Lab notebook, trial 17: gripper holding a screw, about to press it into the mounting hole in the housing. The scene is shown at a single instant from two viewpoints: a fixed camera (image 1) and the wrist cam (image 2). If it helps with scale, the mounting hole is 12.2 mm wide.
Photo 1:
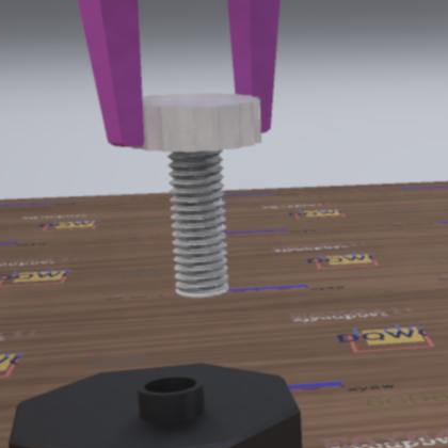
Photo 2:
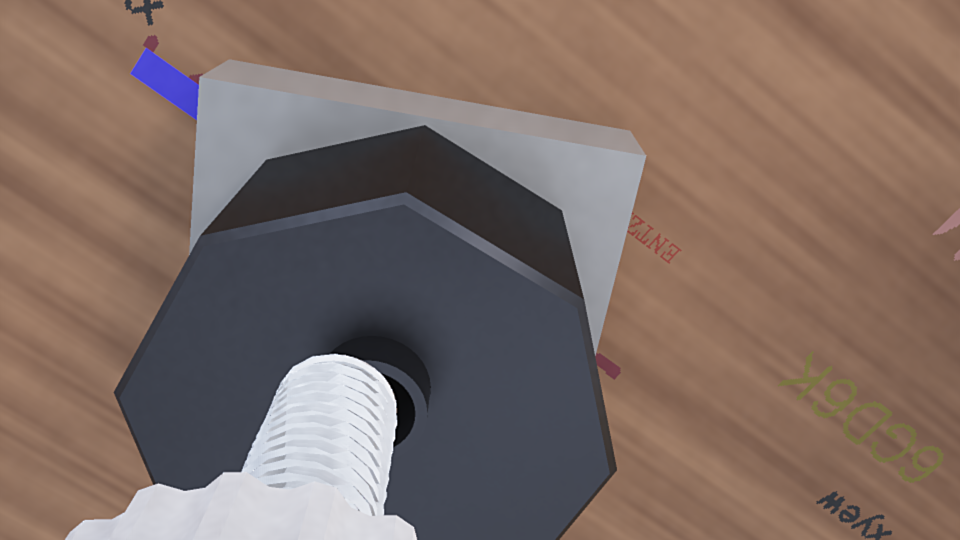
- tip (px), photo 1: (202, 291)
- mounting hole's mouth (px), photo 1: (170, 384)
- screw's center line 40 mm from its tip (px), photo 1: (192, 112)
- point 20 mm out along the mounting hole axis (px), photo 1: (164, 303)
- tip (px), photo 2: (336, 407)
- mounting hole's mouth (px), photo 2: (368, 412)
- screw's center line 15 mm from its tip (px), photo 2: (310, 498)
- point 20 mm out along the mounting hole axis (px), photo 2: (345, 509)
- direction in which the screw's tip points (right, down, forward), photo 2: [-0.01, -0.34, 0.94]
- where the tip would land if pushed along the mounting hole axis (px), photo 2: (368, 299)
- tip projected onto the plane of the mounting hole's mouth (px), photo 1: (209, 399)
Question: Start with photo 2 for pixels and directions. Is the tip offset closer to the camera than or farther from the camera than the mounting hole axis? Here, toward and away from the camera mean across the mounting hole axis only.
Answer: closer
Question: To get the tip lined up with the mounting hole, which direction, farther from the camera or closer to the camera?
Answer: farther
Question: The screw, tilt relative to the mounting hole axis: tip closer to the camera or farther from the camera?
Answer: farther
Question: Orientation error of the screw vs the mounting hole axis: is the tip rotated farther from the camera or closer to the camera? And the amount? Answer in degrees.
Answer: farther, 2.4°
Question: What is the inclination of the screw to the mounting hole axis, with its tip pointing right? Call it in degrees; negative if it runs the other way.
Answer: -0.4
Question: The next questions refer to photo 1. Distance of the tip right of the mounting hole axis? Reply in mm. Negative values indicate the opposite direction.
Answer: 8.6
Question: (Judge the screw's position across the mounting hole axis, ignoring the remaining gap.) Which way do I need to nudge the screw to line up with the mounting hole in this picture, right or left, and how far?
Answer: Left, 8.6 mm
